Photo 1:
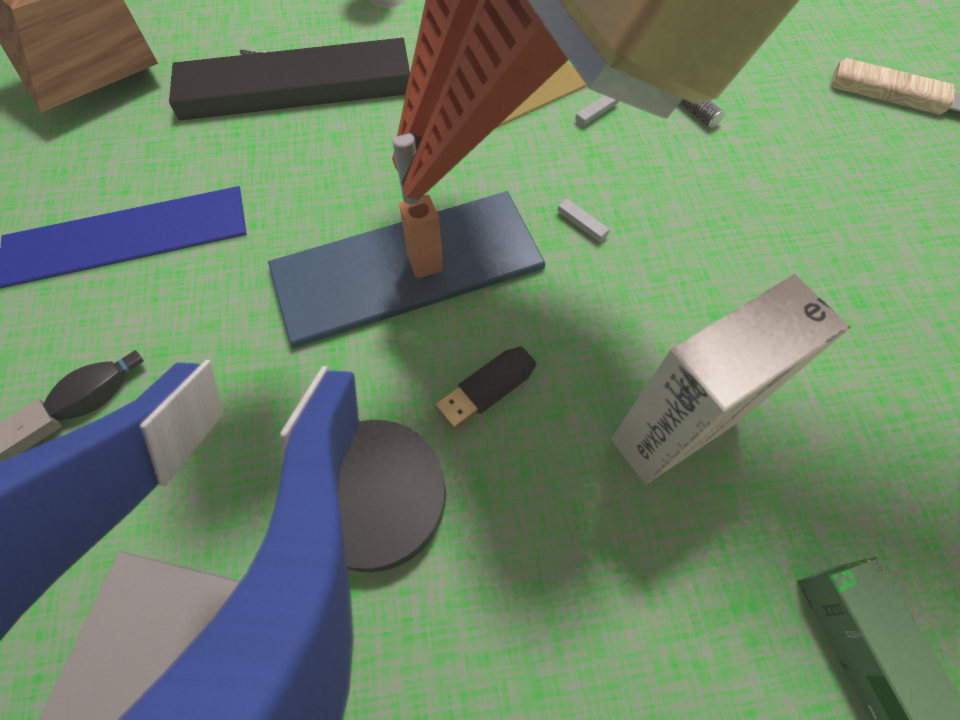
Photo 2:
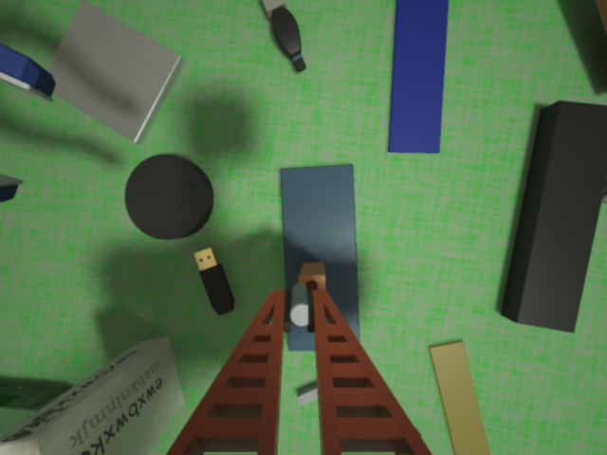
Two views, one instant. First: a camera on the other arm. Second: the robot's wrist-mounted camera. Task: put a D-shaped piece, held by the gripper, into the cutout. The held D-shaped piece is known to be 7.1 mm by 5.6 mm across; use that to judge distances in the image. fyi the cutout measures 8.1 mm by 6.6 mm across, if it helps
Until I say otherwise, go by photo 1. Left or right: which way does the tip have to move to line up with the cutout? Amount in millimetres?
right, 1.7 mm
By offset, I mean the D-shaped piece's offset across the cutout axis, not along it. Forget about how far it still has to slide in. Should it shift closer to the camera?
No
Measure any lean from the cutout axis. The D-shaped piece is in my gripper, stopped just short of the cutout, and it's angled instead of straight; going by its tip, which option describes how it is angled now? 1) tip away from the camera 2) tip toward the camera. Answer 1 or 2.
2
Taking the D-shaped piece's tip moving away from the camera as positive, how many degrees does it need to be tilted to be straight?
5°
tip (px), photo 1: (412, 198)
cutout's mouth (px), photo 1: (418, 210)
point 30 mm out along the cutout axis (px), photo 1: (411, 149)
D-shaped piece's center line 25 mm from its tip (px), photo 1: (403, 139)
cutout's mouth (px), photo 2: (312, 288)
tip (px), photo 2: (300, 291)
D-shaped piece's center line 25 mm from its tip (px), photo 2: (301, 314)
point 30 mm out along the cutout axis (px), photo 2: (309, 314)
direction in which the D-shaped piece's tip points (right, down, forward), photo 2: [0.00, -0.03, 1.00]
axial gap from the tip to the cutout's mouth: 11.9 mm
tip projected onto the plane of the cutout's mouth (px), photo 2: (302, 283)
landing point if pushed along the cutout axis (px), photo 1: (415, 220)
